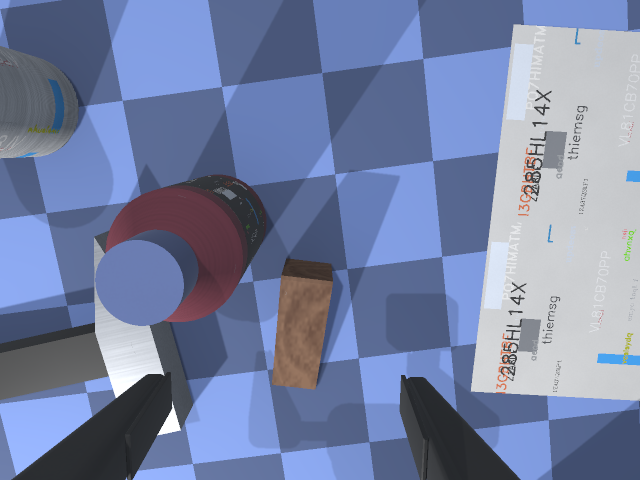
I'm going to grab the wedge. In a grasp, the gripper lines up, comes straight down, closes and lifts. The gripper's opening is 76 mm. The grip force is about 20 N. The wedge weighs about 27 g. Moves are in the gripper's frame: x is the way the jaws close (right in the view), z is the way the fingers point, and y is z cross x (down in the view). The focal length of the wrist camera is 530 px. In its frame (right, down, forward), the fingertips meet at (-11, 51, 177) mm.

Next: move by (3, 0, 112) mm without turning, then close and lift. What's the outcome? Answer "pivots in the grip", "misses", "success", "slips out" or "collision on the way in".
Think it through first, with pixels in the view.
Open fingertips: (233, 295) and (374, 297)
Their height above the table: 22 mm
Way in: clear.
The fingers overlap it by 17 mm from their tips.
Width at the pads: 27 mm
Once gripped, the pads press on it about 5° from head-on.
Weight: about 27 g
Center of mass: (302, 313), 13 mm horizontally from the middle of where it's gripped
The pads can hold that.
Answer: success

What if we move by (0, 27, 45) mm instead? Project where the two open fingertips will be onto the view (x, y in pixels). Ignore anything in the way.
(203, 400) and (381, 402)

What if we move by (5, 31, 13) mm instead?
(196, 452) and (404, 455)
